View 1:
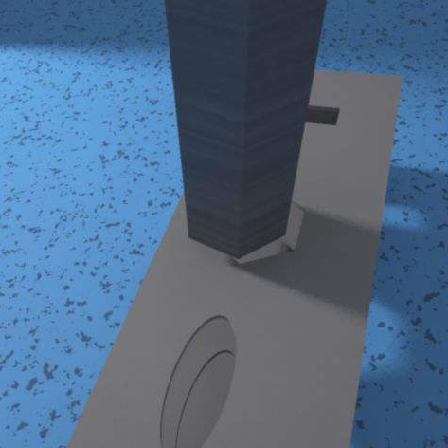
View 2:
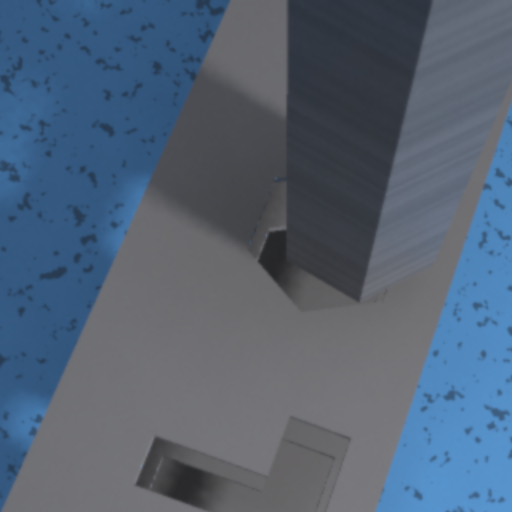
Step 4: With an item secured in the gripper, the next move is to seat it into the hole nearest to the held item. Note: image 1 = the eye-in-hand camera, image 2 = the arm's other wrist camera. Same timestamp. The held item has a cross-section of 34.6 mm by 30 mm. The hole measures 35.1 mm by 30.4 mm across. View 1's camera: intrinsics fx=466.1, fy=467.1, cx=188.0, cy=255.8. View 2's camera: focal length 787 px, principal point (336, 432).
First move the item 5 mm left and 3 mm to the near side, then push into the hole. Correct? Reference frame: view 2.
Not yet. Tilt the item's rear end 5 deg right, pivoting on its lower end. Roll it 18 deg clockwise, as seen from its rear end. Then make that move, and push it straight in.
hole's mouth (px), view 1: (253, 221)
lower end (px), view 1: (235, 215)
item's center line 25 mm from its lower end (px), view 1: (237, 157)
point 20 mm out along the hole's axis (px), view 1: (252, 177)
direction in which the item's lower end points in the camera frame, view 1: [0.06, 0.57, 0.82]
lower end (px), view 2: (359, 224)
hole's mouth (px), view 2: (328, 239)
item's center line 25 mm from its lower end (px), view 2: (373, 157)
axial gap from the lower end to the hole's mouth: 5 mm
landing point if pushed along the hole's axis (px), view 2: (355, 235)
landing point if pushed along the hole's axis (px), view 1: (236, 225)
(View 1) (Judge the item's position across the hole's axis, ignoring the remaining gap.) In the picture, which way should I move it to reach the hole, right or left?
right
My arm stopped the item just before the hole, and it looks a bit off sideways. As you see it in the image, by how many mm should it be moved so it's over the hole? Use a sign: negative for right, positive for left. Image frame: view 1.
-6 mm
